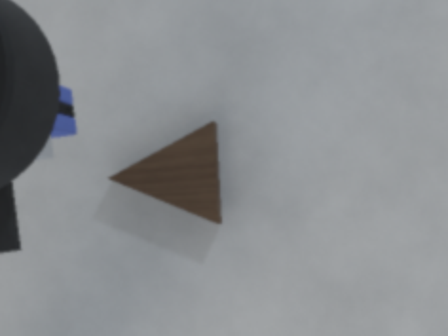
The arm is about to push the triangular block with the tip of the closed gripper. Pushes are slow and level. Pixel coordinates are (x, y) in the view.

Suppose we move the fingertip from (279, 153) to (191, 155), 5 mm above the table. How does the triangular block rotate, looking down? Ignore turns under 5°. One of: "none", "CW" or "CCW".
CCW
